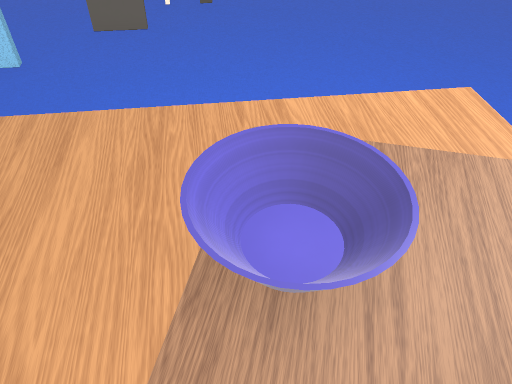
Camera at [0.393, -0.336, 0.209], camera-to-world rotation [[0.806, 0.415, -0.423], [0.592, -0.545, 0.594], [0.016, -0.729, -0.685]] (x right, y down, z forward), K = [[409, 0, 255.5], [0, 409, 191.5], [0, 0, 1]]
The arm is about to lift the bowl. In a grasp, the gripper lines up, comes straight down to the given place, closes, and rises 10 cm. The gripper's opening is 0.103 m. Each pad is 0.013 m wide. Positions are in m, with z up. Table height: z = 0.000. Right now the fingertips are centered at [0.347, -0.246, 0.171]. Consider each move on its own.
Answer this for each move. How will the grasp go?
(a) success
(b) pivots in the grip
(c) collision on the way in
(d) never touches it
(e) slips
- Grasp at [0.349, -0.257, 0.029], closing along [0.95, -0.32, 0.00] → c
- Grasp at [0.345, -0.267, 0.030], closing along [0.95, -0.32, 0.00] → c
